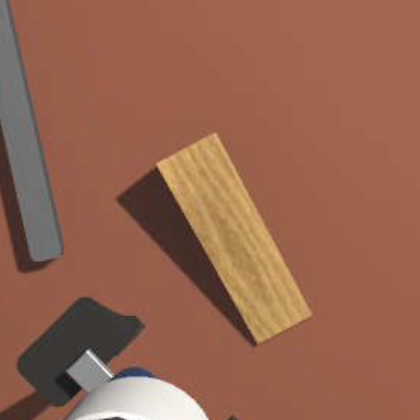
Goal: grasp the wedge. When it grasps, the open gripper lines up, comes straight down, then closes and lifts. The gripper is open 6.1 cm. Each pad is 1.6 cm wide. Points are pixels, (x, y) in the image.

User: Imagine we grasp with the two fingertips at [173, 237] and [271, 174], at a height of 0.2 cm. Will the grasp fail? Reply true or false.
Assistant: false
